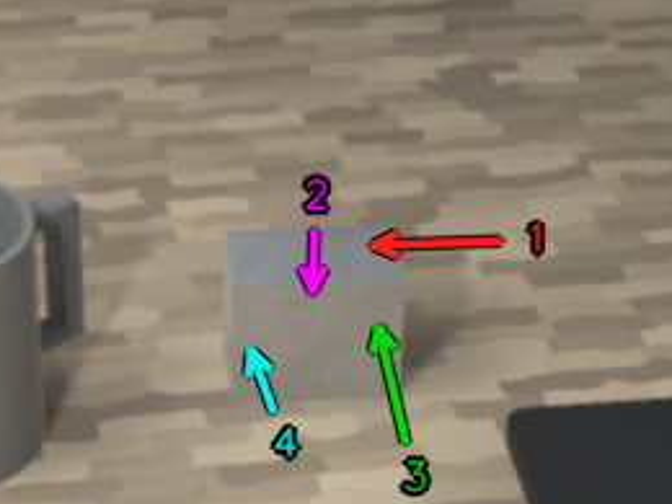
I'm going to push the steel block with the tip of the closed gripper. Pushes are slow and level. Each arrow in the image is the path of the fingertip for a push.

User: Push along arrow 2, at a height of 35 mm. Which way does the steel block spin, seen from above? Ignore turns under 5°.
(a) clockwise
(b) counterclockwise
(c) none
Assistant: c
